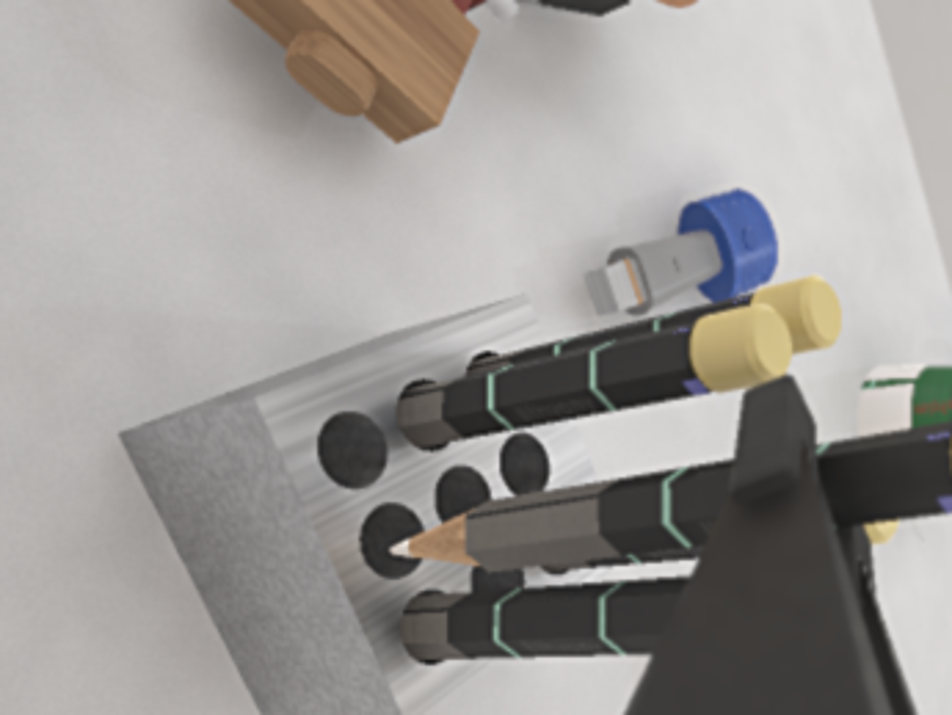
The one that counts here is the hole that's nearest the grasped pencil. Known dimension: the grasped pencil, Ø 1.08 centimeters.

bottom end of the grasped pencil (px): (393, 550)
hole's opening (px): (393, 540)
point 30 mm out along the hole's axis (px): (523, 525)
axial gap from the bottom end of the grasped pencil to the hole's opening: 2.5 mm
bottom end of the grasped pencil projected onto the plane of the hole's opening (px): (383, 551)
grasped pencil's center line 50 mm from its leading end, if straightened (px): (630, 524)

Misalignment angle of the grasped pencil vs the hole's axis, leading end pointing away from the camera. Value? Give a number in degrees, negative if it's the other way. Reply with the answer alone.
-3

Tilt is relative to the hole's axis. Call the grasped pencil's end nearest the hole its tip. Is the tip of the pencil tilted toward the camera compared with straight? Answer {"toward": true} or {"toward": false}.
{"toward": true}

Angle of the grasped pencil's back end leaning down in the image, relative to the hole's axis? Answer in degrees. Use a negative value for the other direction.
-1

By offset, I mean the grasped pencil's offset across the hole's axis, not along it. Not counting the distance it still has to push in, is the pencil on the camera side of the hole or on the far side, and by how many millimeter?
On the camera side, 2.1 mm.

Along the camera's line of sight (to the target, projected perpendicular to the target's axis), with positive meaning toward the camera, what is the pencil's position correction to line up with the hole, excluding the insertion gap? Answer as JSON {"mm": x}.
{"mm": -2.1}

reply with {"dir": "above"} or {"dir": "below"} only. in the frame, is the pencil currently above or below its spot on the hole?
{"dir": "below"}

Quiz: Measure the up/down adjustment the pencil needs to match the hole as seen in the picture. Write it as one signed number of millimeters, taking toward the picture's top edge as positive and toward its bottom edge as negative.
+1.5 mm
